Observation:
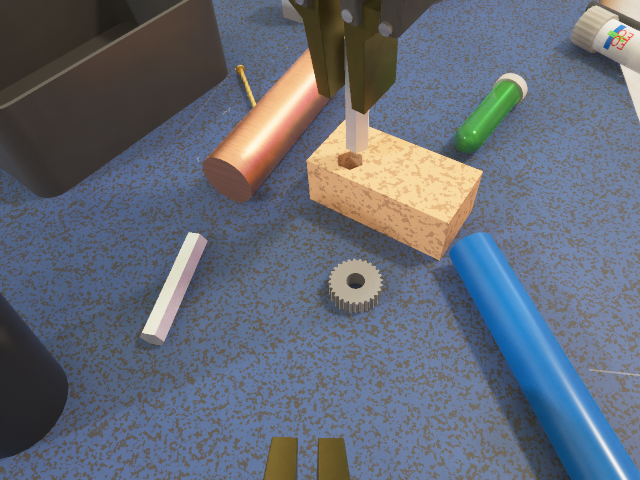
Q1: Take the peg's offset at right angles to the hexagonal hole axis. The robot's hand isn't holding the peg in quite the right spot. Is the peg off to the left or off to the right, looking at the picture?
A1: It's off to the right.
